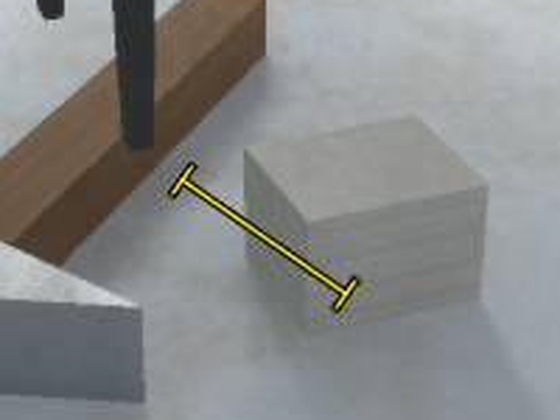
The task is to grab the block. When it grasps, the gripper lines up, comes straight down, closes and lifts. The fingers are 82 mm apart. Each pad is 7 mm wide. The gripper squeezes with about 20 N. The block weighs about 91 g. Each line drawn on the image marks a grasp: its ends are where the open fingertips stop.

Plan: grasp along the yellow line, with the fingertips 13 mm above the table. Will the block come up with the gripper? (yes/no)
no
